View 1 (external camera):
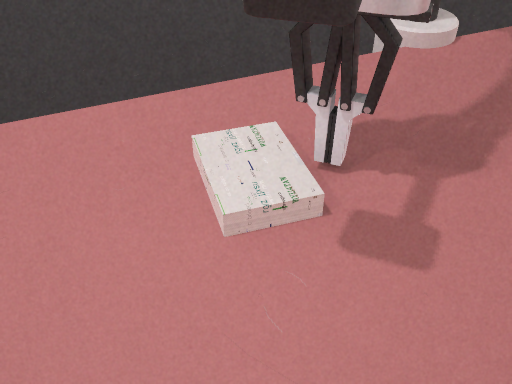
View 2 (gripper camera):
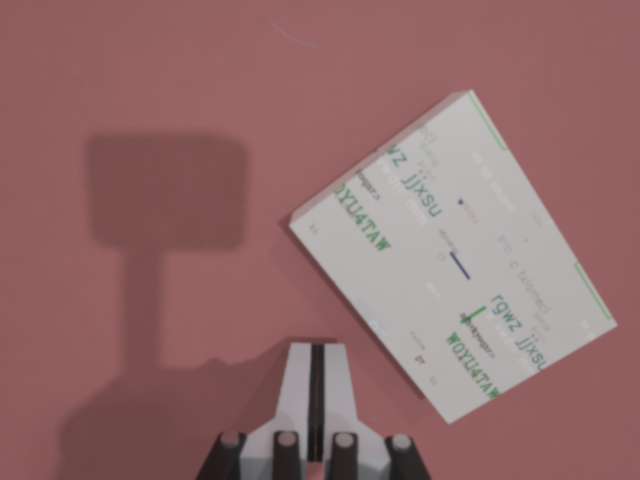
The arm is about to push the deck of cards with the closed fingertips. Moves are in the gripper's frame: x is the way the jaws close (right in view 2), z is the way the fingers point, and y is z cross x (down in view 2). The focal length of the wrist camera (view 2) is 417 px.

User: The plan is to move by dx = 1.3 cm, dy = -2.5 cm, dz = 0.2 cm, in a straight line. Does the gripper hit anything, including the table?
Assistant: Yes

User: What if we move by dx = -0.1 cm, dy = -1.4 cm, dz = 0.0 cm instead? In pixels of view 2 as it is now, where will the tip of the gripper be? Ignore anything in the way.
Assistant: (314, 329)

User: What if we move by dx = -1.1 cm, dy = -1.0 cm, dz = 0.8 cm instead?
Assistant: (290, 326)

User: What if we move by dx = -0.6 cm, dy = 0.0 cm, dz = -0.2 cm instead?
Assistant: (300, 363)
